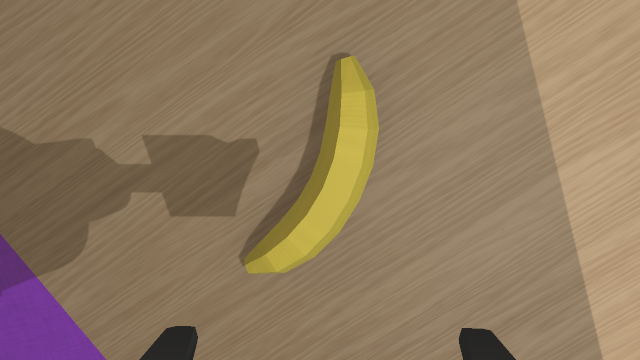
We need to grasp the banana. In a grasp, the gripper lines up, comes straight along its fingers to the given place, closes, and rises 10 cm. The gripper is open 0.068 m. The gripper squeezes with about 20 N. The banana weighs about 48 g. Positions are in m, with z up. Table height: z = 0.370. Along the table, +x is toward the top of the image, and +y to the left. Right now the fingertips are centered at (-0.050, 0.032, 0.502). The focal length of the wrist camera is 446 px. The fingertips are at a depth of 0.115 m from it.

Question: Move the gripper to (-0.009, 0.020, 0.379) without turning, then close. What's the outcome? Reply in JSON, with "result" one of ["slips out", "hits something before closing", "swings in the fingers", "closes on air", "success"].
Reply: {"result": "success"}
